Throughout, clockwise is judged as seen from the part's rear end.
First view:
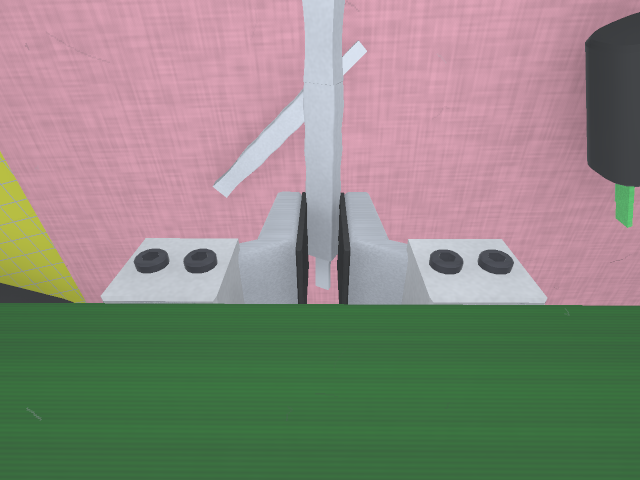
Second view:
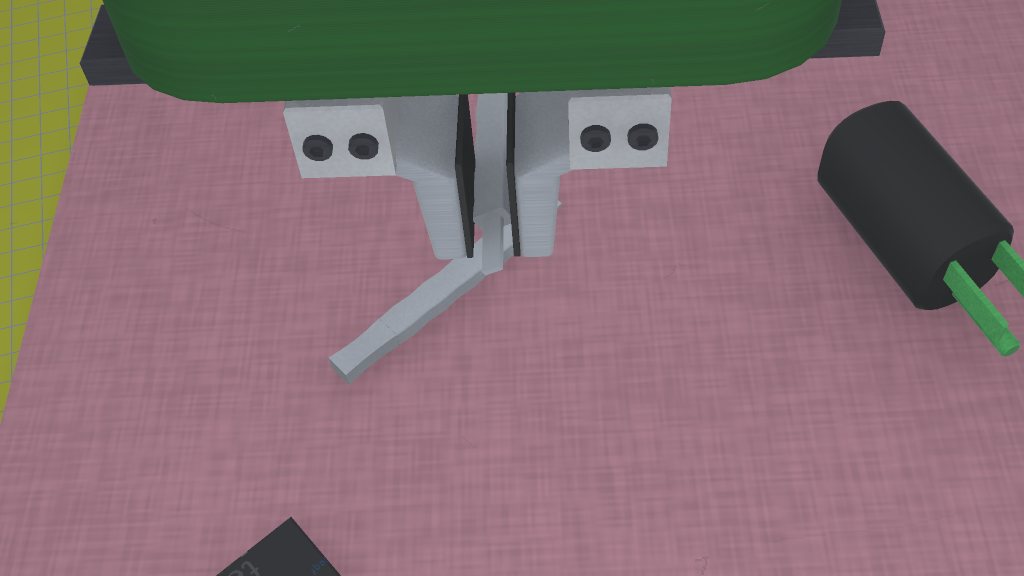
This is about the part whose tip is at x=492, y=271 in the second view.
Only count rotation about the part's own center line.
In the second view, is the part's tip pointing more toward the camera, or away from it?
toward
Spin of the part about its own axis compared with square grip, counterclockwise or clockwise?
clockwise
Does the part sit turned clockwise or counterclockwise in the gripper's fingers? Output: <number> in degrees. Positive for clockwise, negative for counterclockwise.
27
